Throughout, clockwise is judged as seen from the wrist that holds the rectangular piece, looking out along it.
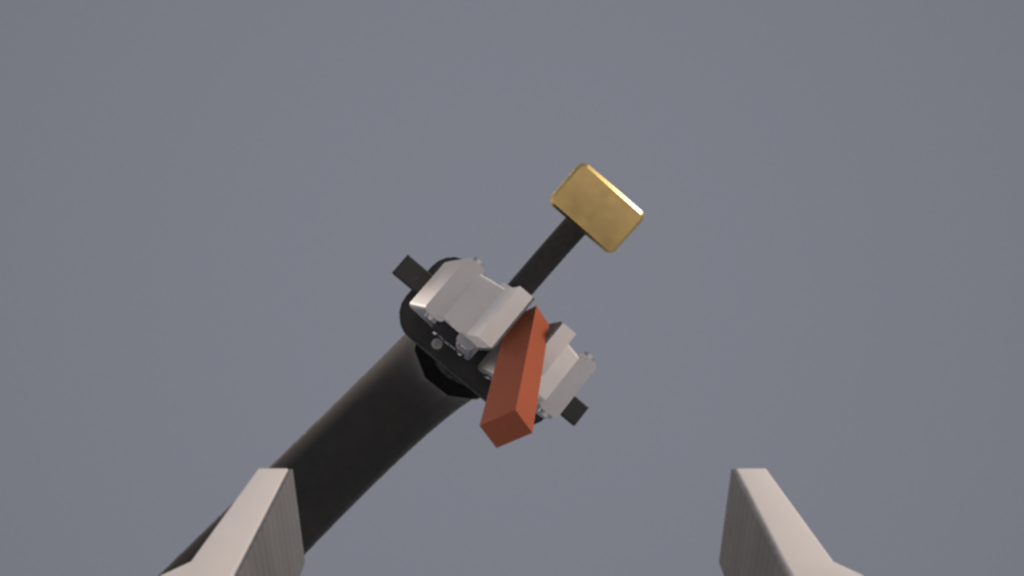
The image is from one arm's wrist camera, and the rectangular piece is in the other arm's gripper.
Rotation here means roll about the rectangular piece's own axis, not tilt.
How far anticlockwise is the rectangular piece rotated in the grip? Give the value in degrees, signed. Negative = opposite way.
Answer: 20
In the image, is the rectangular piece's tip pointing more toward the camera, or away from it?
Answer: toward
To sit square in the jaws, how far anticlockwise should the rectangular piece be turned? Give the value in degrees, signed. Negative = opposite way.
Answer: -20
